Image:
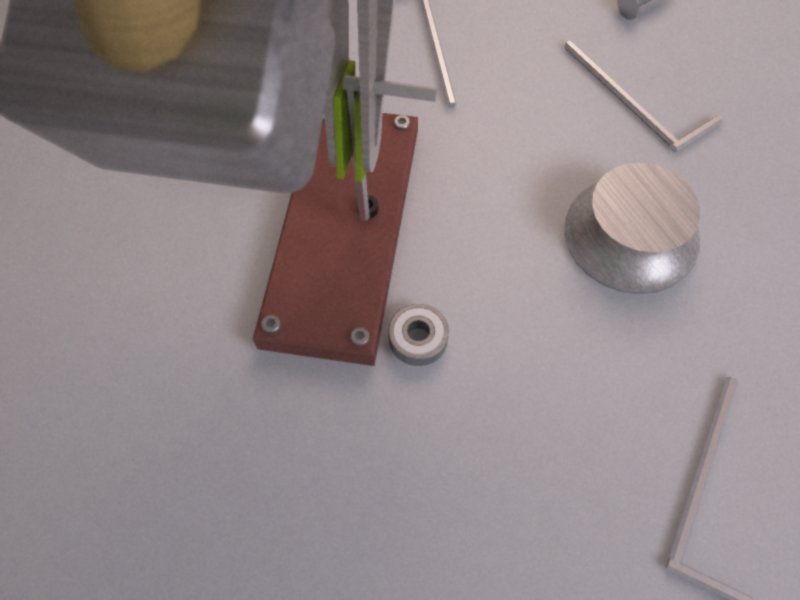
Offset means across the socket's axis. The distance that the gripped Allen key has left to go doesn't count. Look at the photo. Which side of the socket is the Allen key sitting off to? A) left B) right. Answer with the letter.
A

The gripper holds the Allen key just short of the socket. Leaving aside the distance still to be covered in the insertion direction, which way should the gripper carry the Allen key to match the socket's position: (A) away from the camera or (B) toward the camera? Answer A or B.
A

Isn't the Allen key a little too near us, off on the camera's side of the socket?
Yes
